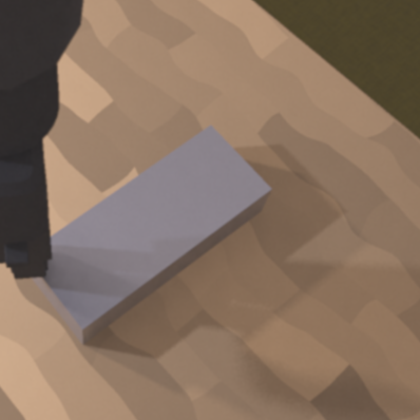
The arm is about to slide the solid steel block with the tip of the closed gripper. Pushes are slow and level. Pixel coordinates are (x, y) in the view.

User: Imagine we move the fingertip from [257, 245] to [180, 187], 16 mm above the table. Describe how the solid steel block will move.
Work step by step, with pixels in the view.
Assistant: In the view, it goes mostly left.
The center of mass is at [148, 231].
The push's line passes above the center of mass.
Pushing left, above the center of mass, turns it counterclockwise.
Answer: It slides, and turns counterclockwise by about 30° (seen from above).
